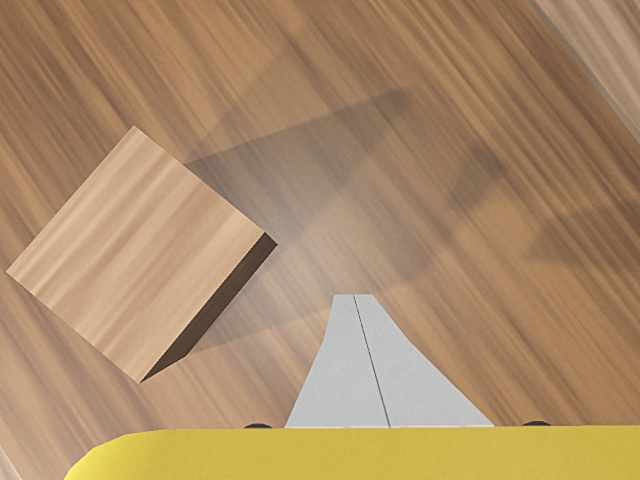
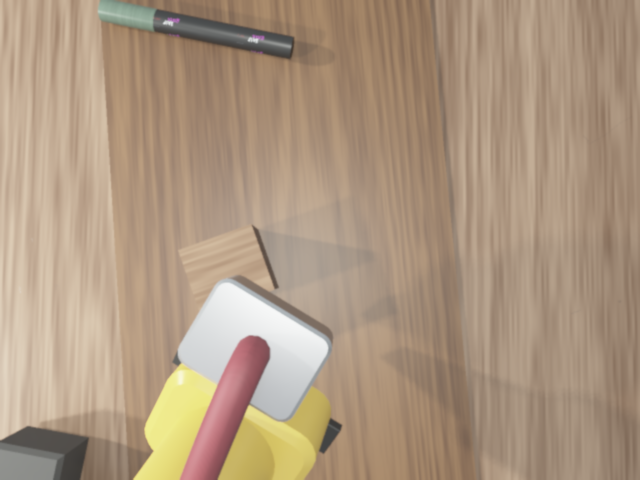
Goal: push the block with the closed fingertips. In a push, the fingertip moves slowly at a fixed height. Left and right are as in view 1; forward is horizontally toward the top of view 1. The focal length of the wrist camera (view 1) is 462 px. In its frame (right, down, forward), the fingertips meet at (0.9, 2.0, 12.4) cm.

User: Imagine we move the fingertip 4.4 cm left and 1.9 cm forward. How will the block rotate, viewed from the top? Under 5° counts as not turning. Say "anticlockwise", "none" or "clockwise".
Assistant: anticlockwise

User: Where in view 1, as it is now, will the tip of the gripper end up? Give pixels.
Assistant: (189, 243)

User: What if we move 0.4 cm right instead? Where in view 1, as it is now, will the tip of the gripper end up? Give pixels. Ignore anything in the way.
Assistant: (365, 313)
